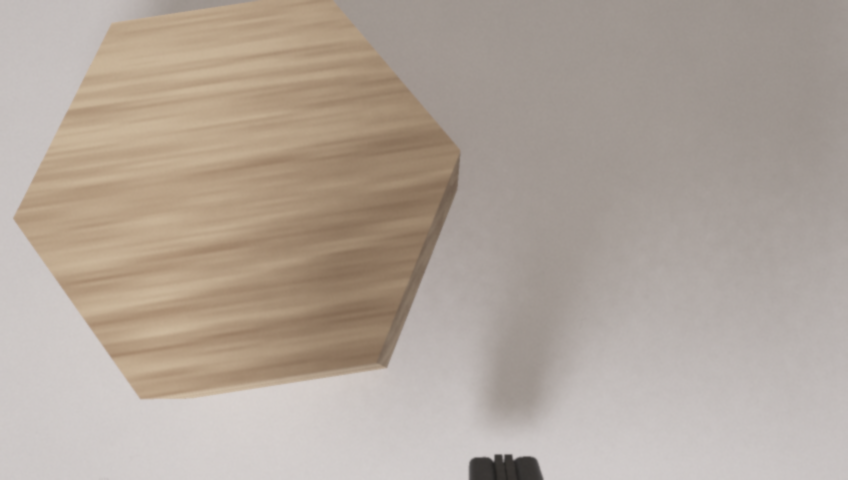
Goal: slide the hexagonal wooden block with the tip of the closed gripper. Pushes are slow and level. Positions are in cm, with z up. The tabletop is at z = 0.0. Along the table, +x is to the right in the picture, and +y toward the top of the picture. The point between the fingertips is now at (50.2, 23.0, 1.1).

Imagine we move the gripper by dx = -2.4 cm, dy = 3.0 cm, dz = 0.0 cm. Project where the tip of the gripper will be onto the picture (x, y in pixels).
(357, 292)

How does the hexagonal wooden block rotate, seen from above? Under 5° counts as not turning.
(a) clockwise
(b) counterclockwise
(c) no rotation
c
